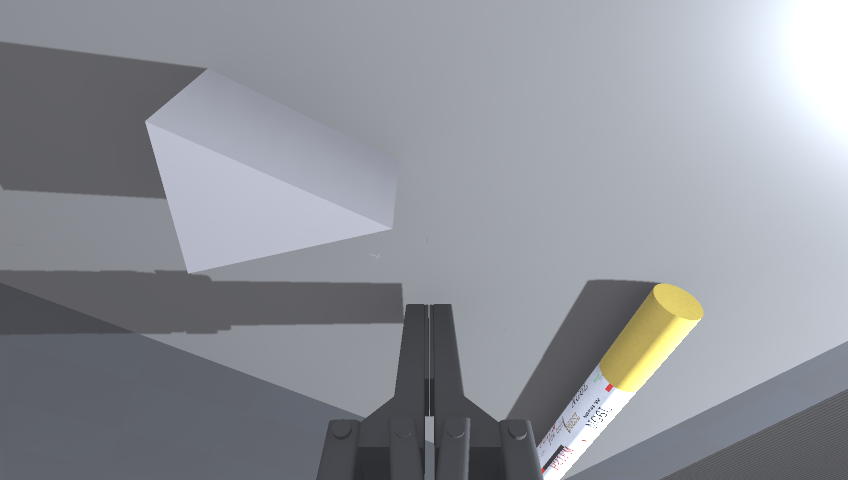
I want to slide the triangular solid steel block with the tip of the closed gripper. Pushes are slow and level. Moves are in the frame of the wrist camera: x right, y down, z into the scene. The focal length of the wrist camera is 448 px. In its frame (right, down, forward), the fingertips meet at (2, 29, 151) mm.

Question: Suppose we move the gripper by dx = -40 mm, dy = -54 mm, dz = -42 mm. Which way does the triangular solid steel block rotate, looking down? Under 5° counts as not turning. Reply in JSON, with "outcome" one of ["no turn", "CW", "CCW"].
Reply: {"outcome": "CCW"}

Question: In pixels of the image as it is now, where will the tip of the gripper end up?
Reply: (266, 136)
